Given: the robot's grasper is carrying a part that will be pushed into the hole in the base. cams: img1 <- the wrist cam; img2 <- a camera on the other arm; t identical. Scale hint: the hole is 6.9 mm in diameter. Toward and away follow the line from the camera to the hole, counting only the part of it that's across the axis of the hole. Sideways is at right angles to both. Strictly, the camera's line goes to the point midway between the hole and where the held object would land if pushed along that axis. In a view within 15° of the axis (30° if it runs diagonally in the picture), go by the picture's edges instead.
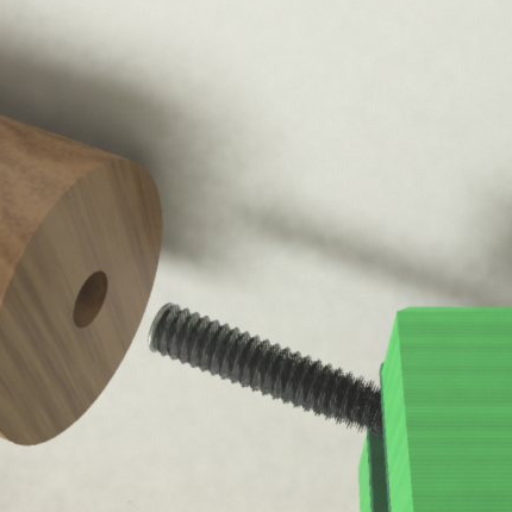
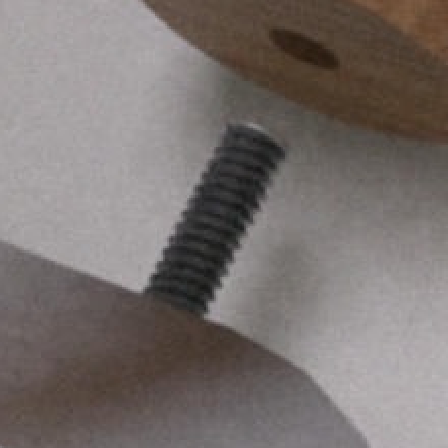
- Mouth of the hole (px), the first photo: (91, 299)
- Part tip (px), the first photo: (160, 326)
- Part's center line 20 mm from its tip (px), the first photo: (327, 391)
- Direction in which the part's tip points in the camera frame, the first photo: [-0.93, -0.34, 0.16]
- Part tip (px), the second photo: (260, 135)
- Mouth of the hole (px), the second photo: (304, 48)
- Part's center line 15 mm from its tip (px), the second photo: (181, 290)
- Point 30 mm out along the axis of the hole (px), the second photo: (148, 358)
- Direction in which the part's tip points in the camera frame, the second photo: [0.36, -0.86, 0.35]
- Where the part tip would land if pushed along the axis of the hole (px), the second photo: (303, 48)
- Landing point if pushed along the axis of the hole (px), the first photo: (91, 299)
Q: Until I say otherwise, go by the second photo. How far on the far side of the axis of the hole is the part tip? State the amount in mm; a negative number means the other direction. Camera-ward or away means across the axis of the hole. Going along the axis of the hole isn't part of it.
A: 0.0
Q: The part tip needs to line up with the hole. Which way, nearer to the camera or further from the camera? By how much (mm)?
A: 0.0 mm
